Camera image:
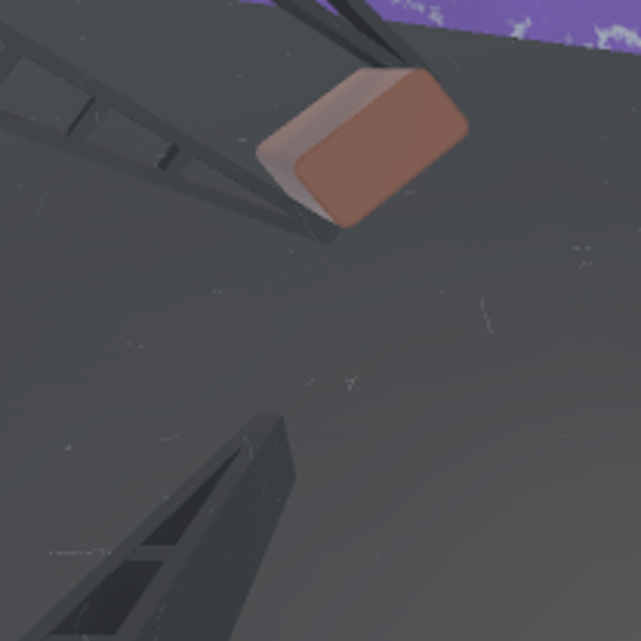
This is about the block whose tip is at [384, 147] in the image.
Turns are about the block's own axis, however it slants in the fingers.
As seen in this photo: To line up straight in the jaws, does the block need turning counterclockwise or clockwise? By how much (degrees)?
counterclockwise, 18 deg
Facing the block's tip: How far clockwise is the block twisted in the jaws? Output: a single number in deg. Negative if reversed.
18
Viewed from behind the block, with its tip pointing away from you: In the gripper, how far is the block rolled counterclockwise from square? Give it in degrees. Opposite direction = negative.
18
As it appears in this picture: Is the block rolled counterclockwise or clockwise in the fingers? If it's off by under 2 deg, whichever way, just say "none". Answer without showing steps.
clockwise
